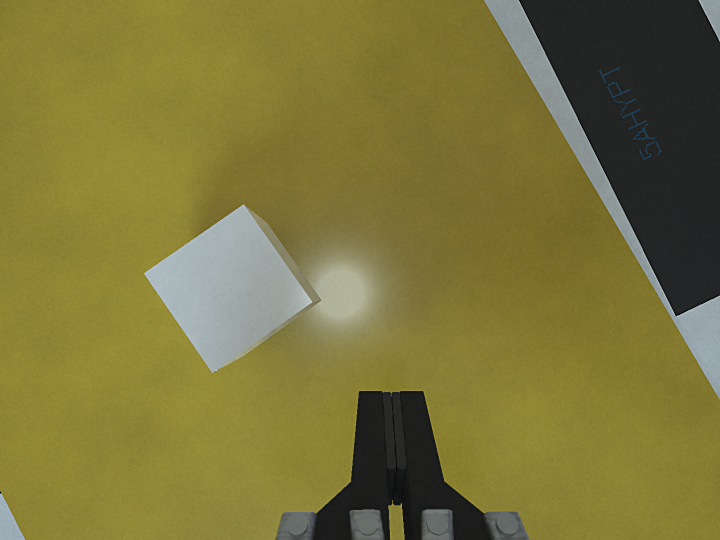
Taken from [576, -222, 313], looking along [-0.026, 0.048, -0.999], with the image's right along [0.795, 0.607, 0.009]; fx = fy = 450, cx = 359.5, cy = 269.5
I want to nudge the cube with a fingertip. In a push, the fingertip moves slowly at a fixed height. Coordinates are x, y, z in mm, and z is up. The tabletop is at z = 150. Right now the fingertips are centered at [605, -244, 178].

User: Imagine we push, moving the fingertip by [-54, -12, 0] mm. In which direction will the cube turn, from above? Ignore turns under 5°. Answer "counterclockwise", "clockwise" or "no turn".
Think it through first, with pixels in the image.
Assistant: The push goes from [389, 411] to [222, 333].
In the image, it goes mostly left.
The center of mass is at [243, 288]. Projected to the push's height, it's at [234, 288].
The push's line passes below the center of mass.
Pushing left, below the center of mass, turns it clockwise.
Answer: clockwise
